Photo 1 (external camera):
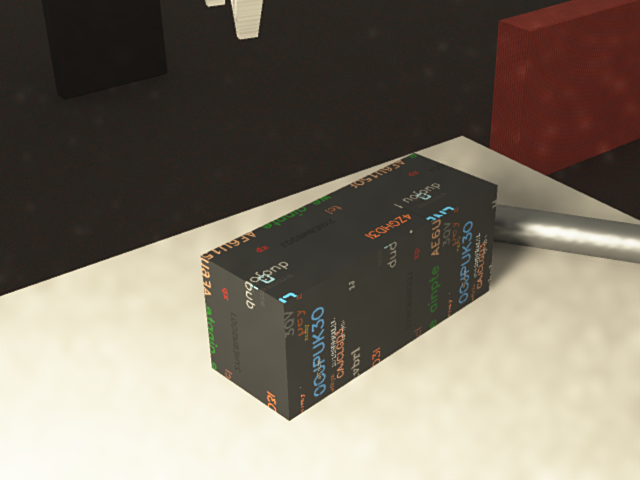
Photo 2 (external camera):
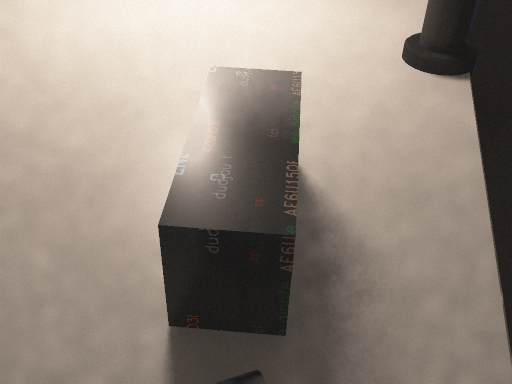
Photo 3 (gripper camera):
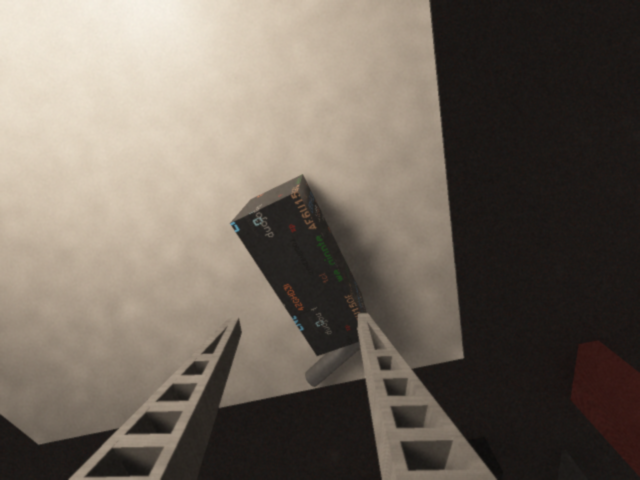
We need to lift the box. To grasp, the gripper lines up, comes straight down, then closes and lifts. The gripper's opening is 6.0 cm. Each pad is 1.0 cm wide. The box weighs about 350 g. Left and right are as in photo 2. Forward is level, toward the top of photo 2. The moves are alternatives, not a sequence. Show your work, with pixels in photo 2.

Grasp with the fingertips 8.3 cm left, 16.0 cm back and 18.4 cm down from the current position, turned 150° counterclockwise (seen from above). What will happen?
Open fingertips: (149, 239) and (191, 301)
Their height above the table: 4.9 cm
Way in: clear.
The fingers overlap it by 4.0 cm from their tips.
They meet a corner or a slope.
That's too steep for friction to hold.
Answer: It slips out as the fingers close.

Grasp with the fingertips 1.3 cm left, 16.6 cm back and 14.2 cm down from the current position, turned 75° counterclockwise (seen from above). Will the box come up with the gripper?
Open fingertips: (251, 252) and (321, 202)
Their height above the table: 9.2 cm
Way in: clear.
Between the pads: nothing. They close 0.3 cm short of it.
Answer: No
